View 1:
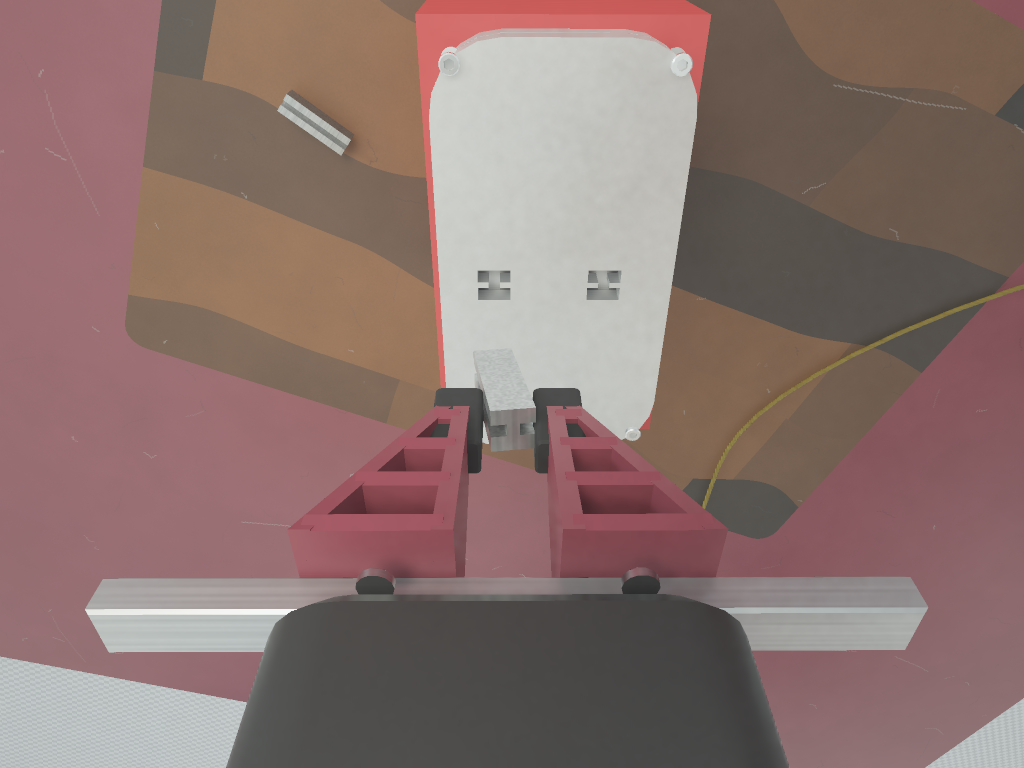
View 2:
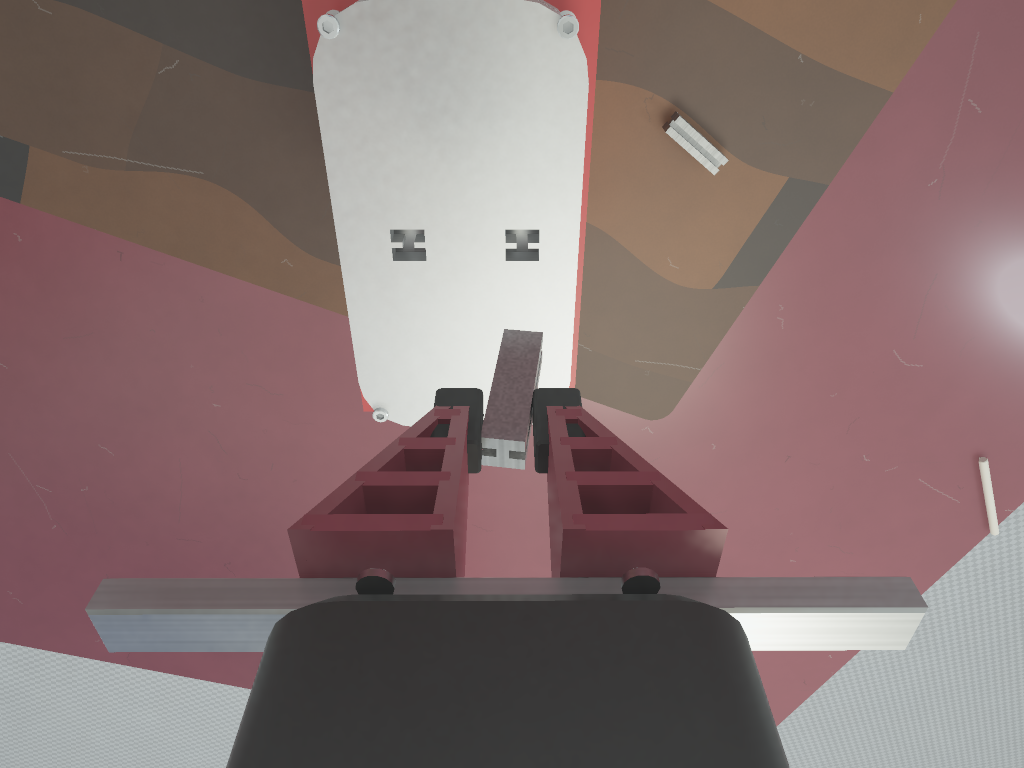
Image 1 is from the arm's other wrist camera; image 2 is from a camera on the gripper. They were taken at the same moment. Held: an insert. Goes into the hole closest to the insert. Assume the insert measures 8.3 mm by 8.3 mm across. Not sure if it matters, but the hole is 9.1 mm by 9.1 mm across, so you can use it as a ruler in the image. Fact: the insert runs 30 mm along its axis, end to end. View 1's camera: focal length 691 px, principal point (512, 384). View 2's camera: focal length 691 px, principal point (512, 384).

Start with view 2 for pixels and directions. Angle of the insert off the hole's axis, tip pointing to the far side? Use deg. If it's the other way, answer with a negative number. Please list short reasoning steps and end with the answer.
If it were straight, the insert would be seen about 32° from end-on
It's seen about 43° from end-on
Its tail end leans 43 - 32 = 11° to the far side, so its tip points to the near side
Answer: -11

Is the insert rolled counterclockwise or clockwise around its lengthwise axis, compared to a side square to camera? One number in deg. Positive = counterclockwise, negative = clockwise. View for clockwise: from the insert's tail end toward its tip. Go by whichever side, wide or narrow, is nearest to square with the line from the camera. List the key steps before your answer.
Across its tip, its midline runs from (504, 343) to (542, 346)
Square to the camera, that would run from (504, 341) to (542, 348)
So it's rolled about 8° counterclockwise
Answer: +8

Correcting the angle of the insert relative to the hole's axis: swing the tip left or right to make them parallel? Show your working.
Tip at (523, 345)
20 mm back along its center line: (510, 413)
If it were straight, that would be at (525, 399)
The difference has a component of 15.7 px left
At about 5.16 px/mm, that's 15.7 / 5.16 = 3.0 mm
Its tail end leans asin(3.0 / 20) = 9° that way, so its tip points right
Answer: left

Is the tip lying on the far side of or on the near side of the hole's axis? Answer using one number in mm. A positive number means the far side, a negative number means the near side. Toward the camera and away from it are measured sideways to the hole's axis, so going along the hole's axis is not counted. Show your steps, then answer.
View 2: tip at (523, 345), hole at (522, 245)
View 1: tip at (492, 367), hole at (494, 285)
Let g be the gap along the axis, d the offset away from view 2's camera, and s the offset to the right in view 2
s ≈ -0.6 mm
In view 2 it looks 21.0 mm out along the axis: 0.4 g + 0.92 d = 21.0
In view 1 it looks 17.8 mm out along the axis: 0.45 g - 0.89 d + 0.08 s = 17.8
Solving: g = 45.6 mm, d = 3.0 mm
Answer: +3.0
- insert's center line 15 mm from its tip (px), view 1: (502, 395)
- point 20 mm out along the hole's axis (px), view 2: (523, 279)
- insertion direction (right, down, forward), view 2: [-0.01, -0.57, 0.82]
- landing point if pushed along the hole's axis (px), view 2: (520, 256)
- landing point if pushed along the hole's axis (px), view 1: (495, 275)
